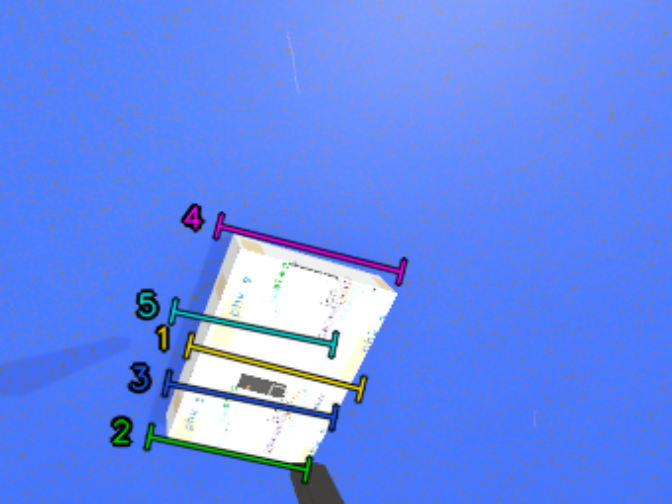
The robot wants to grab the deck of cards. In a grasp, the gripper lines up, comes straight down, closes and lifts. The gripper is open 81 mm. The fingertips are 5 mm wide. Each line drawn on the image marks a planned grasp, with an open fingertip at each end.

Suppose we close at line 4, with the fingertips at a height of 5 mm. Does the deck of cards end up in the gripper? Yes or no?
No
